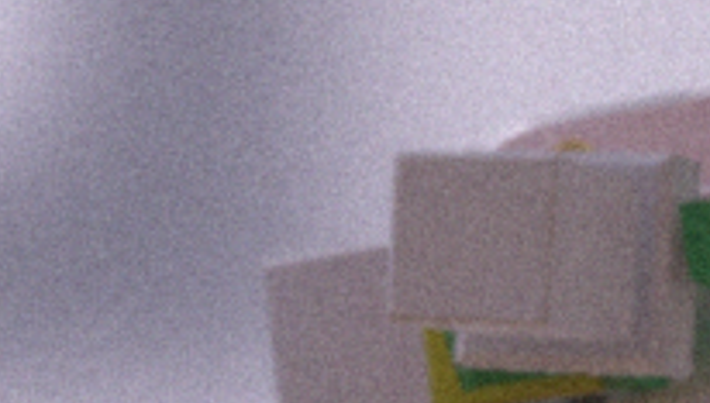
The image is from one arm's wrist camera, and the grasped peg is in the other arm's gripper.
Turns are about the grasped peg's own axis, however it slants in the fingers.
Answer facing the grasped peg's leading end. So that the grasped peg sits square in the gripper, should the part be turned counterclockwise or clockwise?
counterclockwise

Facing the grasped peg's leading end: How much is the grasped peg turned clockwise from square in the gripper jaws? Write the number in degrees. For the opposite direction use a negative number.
+10
